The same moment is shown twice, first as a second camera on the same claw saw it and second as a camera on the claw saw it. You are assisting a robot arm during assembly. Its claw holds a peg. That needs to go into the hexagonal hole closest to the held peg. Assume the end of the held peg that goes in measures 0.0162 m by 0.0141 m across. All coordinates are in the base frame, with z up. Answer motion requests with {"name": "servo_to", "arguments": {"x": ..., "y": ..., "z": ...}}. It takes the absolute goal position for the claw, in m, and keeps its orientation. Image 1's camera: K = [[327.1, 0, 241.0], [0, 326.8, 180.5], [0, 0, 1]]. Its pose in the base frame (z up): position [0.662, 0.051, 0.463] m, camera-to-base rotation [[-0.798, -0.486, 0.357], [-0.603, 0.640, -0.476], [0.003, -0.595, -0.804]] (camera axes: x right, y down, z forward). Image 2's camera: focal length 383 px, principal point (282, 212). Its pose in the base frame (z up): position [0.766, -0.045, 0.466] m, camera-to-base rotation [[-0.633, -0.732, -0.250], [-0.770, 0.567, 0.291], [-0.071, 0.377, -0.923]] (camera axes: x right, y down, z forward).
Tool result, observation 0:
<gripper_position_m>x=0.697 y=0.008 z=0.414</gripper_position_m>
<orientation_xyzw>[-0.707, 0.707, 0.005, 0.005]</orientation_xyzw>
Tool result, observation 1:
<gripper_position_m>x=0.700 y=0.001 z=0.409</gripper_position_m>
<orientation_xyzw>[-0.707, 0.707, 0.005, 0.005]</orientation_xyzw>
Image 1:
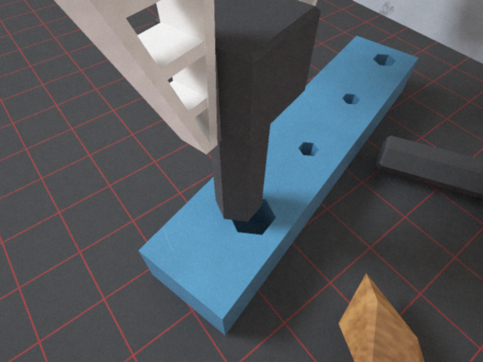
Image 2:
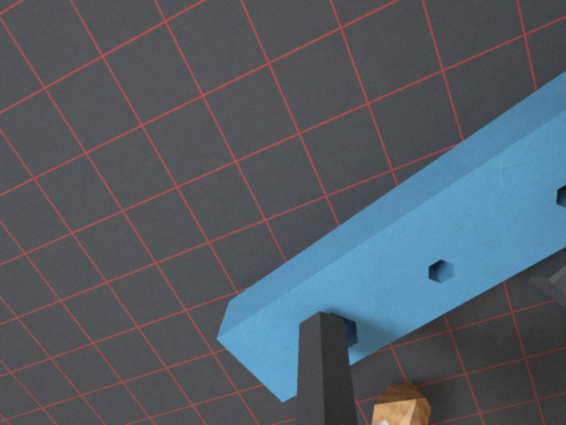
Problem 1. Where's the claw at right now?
x=0.700 y=0.001 z=0.409
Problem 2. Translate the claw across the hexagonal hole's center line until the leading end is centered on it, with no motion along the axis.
{"name": "servo_to", "arguments": {"x": 0.695, "y": 0.000, "z": 0.409}}
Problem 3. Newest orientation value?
[-0.707, 0.707, 0.005, 0.005]
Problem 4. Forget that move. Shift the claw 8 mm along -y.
{"name": "servo_to", "arguments": {"x": 0.700, "y": -0.007, "z": 0.409}}
